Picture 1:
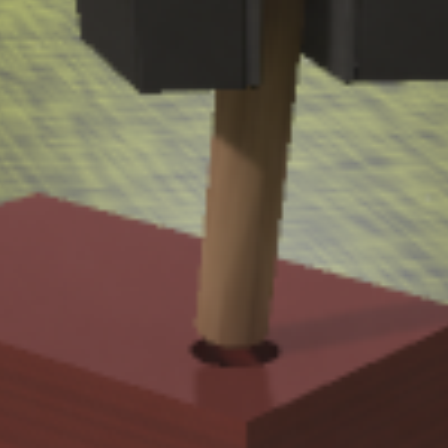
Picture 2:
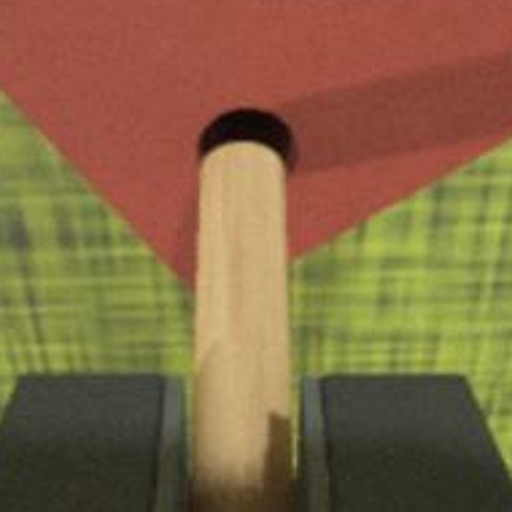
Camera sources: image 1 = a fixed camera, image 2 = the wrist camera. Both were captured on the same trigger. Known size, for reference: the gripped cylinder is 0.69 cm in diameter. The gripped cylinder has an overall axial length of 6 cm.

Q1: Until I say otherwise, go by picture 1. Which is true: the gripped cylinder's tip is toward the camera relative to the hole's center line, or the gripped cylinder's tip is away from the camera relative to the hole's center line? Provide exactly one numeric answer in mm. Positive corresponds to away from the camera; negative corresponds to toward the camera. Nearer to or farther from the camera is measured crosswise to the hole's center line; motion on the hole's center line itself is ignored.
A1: -0.2

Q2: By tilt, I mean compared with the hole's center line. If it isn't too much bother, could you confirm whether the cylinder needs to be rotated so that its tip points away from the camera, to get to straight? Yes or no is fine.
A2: No

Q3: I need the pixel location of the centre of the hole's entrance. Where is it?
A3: [234, 350]

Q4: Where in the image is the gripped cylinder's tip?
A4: [231, 332]

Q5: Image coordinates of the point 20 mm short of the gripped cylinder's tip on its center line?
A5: [250, 144]

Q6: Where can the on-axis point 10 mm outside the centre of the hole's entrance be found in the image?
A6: [235, 248]

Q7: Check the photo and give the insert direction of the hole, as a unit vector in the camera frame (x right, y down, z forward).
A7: [-0.04, 0.88, 0.47]

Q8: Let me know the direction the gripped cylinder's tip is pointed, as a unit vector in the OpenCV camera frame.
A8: [-0.12, 0.73, 0.68]

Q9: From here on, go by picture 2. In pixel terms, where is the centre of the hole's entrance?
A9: [247, 154]

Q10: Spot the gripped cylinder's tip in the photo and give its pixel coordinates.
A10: [242, 167]

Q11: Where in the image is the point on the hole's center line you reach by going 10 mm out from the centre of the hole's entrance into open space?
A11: [247, 221]

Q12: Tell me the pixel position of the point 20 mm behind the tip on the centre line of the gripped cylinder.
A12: [242, 374]

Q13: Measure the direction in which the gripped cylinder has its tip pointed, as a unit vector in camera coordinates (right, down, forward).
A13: [0.00, -0.84, 0.54]

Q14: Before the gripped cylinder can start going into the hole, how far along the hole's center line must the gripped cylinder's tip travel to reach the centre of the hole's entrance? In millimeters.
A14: 1.9 mm

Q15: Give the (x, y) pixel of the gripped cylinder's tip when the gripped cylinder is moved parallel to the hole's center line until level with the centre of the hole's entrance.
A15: [242, 155]

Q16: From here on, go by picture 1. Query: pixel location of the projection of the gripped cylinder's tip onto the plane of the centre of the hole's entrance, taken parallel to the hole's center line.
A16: [231, 351]

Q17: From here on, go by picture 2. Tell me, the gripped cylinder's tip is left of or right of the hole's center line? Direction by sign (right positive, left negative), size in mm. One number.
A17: -0.4
